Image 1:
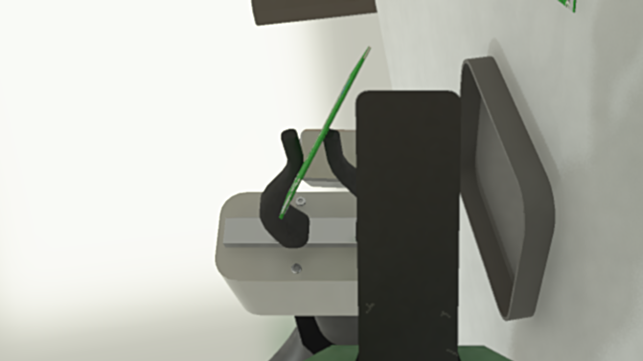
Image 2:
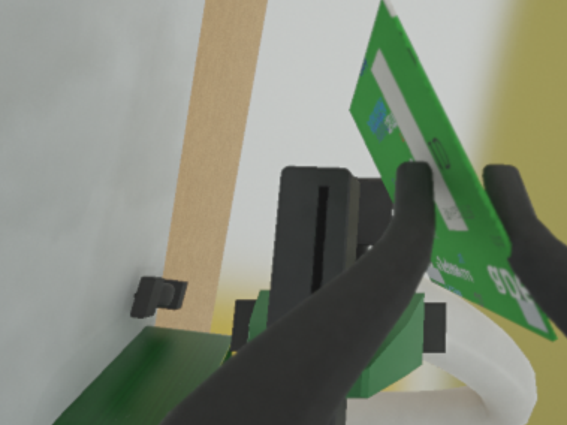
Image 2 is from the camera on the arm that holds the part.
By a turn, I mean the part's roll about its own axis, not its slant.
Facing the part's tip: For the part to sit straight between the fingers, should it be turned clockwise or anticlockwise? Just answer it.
anticlockwise

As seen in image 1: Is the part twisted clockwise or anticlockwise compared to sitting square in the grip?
clockwise

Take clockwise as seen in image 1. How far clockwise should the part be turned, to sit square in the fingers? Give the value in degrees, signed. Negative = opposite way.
-28.6
